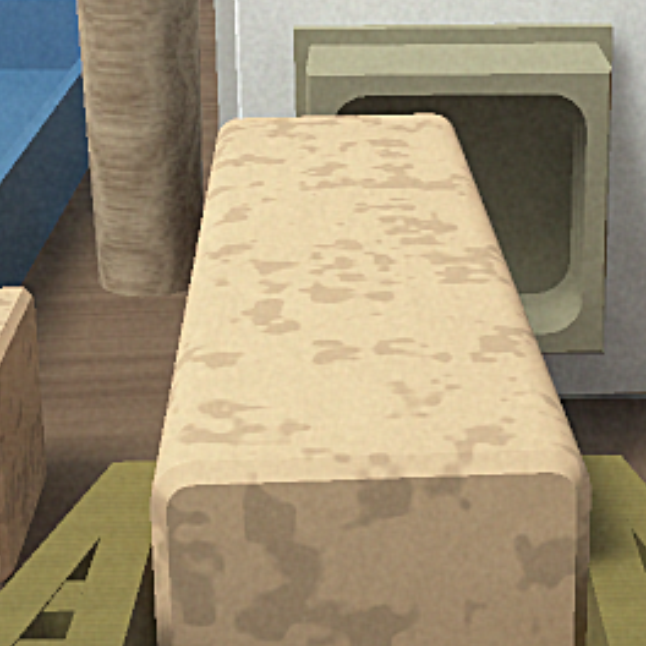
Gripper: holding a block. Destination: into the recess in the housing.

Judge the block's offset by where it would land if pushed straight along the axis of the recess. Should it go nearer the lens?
No

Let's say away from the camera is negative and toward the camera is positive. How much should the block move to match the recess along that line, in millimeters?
-2.8 mm

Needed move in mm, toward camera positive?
-2.8 mm

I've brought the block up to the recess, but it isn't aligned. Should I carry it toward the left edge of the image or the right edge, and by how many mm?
The right edge, 13.7 mm

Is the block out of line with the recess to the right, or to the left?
left

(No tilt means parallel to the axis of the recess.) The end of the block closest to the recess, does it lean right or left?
It leans left.
